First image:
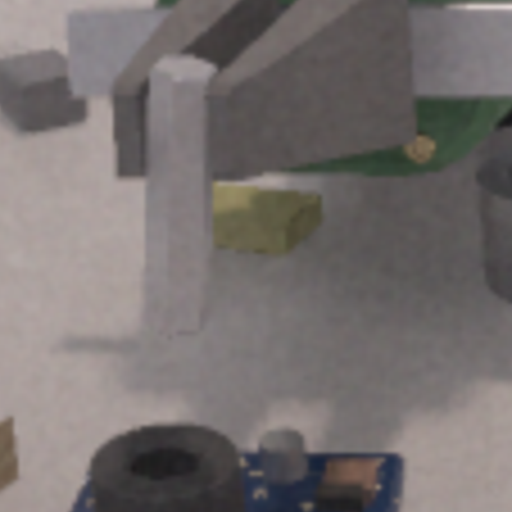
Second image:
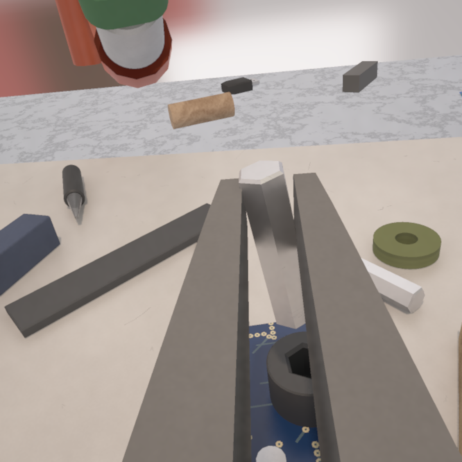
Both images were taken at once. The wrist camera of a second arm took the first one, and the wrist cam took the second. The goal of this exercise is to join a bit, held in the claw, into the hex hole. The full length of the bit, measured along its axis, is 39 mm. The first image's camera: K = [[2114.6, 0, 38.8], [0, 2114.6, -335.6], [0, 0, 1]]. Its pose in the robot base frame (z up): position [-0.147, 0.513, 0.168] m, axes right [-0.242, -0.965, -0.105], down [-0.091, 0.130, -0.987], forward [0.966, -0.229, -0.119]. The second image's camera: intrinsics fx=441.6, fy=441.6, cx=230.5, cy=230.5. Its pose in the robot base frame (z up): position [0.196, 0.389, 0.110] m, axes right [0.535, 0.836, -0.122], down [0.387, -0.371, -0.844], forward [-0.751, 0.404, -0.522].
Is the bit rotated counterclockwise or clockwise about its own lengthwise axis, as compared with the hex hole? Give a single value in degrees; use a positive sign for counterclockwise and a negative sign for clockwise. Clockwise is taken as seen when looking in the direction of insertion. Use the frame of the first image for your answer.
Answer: -7
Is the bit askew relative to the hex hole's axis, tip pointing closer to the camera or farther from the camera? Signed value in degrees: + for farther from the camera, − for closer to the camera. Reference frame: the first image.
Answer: 1
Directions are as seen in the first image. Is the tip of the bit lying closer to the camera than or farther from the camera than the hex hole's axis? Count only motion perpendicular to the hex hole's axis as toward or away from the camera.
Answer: farther
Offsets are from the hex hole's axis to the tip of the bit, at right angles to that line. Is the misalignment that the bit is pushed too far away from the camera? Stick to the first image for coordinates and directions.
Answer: Yes
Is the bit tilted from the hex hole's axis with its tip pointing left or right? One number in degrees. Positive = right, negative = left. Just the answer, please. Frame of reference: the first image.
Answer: -7
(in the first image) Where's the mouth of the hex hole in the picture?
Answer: [164, 458]
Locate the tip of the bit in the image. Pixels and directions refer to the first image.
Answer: [176, 324]
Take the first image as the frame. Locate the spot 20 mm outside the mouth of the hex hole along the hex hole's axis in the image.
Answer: [150, 326]
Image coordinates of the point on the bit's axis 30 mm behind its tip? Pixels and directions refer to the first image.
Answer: [181, 124]
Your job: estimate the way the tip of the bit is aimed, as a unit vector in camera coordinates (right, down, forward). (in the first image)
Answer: [-0.02, 0.99, 0.15]
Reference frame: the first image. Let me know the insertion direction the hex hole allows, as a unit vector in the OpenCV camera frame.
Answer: [0.11, 0.99, 0.12]
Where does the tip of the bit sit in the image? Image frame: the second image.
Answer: [294, 315]
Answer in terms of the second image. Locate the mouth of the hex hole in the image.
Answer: [307, 360]
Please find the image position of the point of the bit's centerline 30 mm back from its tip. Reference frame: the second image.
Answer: [269, 208]
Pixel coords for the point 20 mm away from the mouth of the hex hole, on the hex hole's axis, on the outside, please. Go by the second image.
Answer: [304, 302]
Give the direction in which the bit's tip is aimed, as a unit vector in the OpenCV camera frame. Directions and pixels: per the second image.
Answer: [0.24, 0.82, 0.52]
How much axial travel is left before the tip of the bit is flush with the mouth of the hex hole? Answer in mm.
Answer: 19 mm
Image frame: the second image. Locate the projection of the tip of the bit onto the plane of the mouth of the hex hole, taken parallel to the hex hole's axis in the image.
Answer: [298, 370]
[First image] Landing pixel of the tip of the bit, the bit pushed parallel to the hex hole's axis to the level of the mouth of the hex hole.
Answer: [188, 449]
